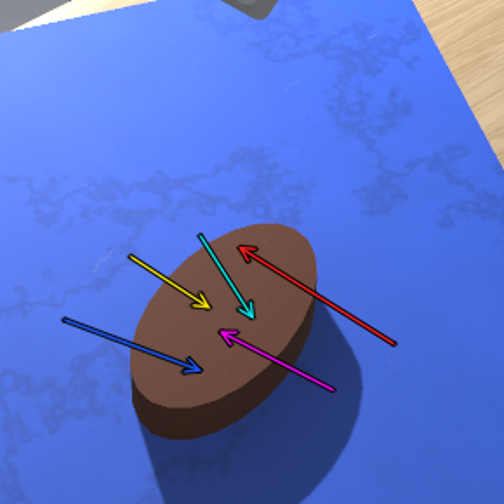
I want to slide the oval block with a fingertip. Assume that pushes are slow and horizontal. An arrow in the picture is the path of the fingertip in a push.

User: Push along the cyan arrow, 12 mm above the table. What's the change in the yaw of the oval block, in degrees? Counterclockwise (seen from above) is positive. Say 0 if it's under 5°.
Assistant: -20
